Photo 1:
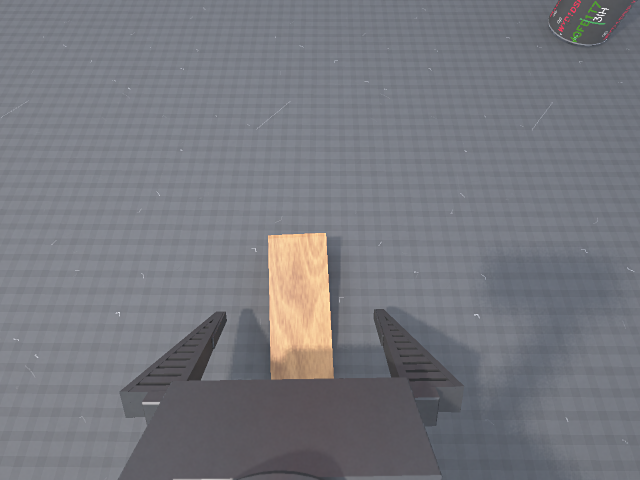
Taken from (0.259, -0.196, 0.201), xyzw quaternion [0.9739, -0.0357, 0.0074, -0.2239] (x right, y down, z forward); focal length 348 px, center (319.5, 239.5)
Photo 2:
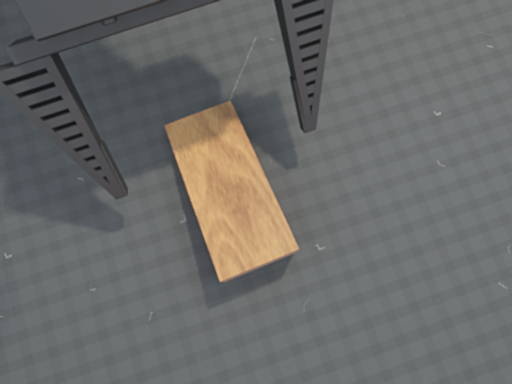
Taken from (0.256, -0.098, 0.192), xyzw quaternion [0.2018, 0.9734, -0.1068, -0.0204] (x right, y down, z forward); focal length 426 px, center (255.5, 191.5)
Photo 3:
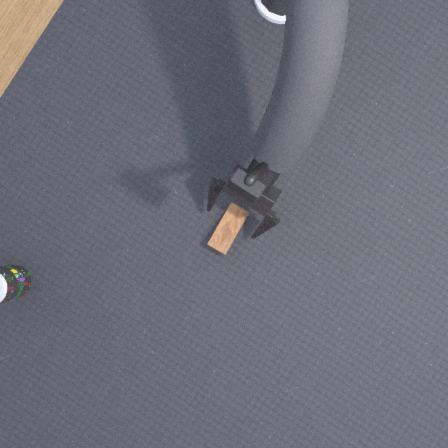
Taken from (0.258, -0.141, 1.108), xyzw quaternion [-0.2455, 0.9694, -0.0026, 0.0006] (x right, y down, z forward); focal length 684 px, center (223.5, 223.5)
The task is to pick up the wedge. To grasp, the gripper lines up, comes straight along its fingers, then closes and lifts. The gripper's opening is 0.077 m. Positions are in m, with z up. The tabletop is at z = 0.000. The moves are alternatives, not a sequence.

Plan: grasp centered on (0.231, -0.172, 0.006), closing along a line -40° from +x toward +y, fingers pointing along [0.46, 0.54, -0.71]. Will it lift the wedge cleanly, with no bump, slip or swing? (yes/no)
no

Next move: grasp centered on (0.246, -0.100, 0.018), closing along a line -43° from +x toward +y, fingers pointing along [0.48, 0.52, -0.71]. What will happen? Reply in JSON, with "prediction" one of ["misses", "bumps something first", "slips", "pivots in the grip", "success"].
{"prediction": "slips"}

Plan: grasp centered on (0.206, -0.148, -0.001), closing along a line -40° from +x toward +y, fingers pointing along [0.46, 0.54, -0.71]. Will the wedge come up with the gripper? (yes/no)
no

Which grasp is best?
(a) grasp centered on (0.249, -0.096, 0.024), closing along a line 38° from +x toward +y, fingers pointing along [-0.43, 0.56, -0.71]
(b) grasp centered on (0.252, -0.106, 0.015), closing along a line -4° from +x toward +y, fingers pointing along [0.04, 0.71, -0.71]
(b)

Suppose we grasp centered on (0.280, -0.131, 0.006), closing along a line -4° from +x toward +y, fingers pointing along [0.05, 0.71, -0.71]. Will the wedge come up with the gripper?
No.

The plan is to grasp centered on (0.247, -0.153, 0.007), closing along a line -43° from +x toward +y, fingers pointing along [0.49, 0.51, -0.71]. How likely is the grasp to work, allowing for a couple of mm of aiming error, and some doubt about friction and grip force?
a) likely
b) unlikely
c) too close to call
b
